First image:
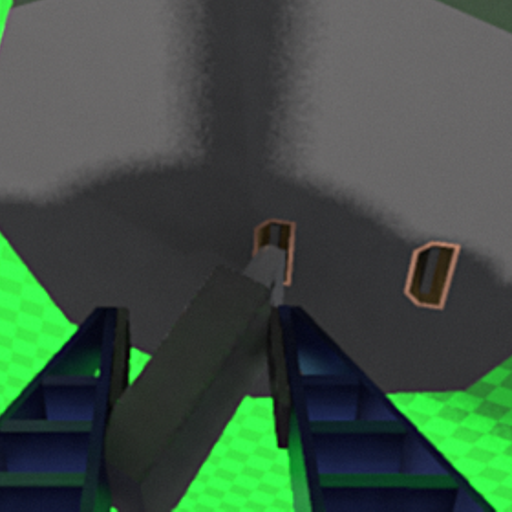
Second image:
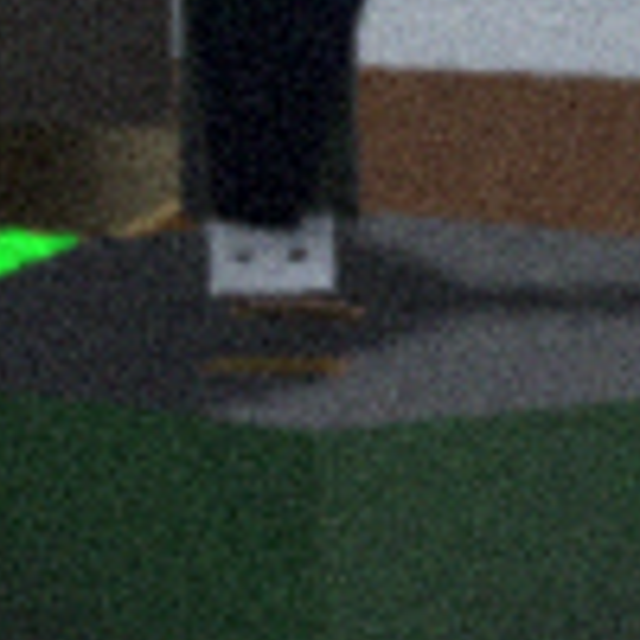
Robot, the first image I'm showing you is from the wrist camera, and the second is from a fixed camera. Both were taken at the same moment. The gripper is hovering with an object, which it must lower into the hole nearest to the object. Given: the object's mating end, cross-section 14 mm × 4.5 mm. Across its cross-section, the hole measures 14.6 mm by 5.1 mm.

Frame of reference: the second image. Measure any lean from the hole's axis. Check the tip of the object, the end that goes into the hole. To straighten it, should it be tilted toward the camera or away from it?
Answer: Away from it
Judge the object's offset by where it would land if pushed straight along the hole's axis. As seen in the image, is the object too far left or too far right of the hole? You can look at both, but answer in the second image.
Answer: Too far left
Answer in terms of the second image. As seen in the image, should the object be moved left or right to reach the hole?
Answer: Right
